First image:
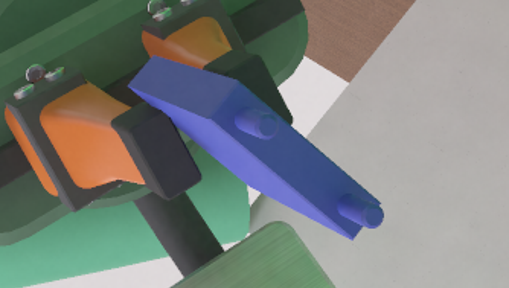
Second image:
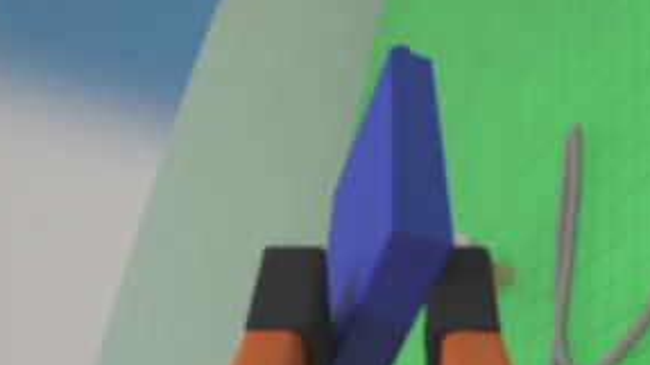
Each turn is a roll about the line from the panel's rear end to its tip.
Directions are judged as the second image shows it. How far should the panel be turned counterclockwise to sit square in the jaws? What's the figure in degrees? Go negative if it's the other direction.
21
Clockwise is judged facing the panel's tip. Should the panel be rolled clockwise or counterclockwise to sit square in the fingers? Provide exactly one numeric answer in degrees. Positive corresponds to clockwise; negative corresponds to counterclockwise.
21
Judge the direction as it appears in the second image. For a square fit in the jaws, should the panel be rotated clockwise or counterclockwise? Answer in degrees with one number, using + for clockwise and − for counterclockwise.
-21
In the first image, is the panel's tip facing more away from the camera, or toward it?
toward
